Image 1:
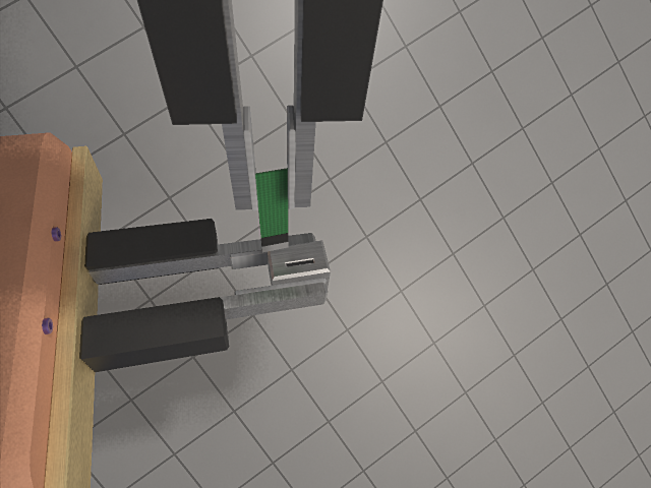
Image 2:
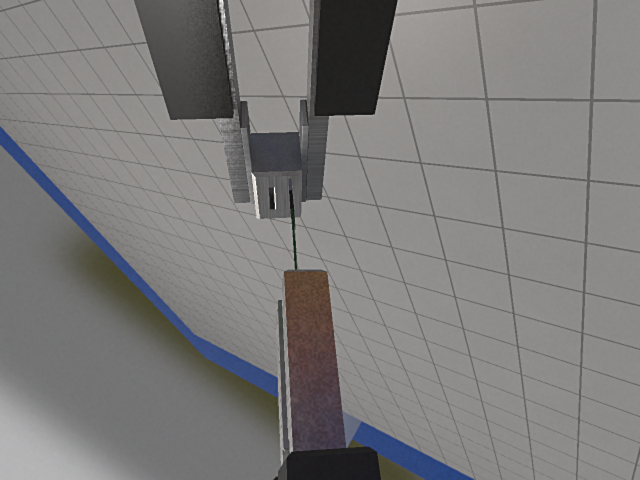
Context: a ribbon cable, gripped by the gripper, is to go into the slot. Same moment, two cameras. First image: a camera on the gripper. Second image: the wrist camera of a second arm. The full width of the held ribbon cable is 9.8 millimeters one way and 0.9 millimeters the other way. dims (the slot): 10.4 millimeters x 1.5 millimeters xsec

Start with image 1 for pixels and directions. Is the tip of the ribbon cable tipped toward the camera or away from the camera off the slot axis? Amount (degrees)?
0 deg
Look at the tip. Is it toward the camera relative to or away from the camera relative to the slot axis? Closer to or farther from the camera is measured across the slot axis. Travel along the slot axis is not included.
away
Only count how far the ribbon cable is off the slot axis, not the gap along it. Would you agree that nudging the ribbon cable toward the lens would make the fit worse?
No
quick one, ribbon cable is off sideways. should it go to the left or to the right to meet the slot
to the right
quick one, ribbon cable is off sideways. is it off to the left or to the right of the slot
to the left
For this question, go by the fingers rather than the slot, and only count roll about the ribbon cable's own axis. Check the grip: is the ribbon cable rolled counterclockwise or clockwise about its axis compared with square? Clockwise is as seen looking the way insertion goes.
counterclockwise
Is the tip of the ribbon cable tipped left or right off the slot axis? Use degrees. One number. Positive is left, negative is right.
0
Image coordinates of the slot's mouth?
(299, 262)
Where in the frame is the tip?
(275, 248)
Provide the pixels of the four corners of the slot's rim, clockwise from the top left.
(285, 263), (313, 258), (313, 262), (286, 266)
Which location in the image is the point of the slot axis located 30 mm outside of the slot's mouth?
(302, 217)
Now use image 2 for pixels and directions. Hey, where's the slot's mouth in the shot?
(272, 199)
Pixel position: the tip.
(291, 189)
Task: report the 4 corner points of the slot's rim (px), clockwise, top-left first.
(268, 188), (273, 188), (275, 209), (270, 209)
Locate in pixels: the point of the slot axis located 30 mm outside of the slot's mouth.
(275, 290)
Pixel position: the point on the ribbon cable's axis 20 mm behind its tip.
(295, 251)
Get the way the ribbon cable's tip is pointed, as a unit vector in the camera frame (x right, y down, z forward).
[-0.08, -0.83, 0.55]
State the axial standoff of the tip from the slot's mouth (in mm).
3 mm
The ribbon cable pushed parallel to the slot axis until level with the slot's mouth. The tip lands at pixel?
(290, 180)
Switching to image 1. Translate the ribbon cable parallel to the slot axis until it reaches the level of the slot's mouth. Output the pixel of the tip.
(275, 253)
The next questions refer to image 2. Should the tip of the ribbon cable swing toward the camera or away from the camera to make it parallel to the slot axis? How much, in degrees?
0 deg
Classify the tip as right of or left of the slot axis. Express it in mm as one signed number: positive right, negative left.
+6
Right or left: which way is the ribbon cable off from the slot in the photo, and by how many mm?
Right, 6 mm
